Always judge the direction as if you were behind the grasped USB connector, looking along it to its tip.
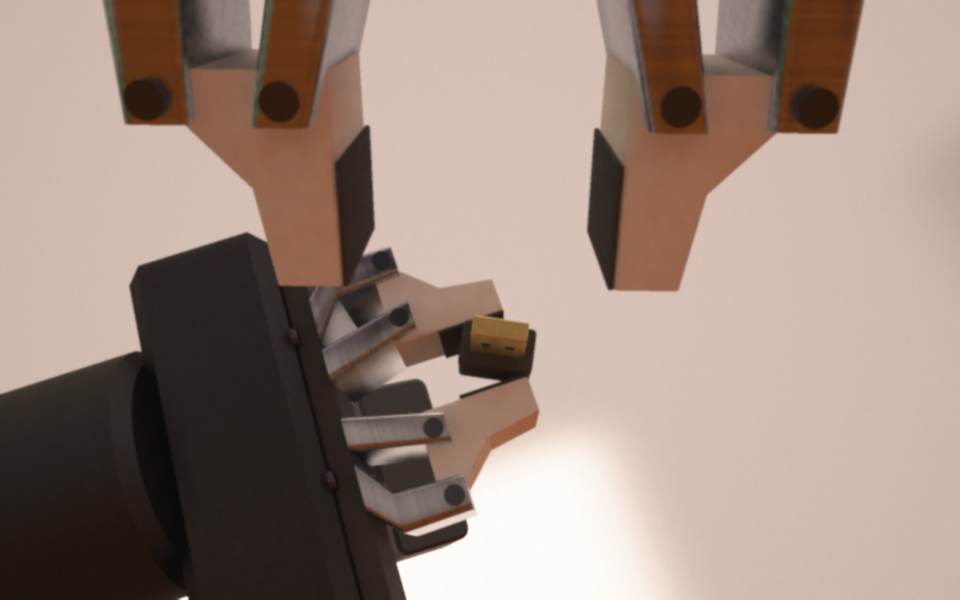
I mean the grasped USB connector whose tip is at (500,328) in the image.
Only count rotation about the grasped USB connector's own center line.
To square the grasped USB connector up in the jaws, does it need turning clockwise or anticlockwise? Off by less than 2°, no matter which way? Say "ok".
clockwise
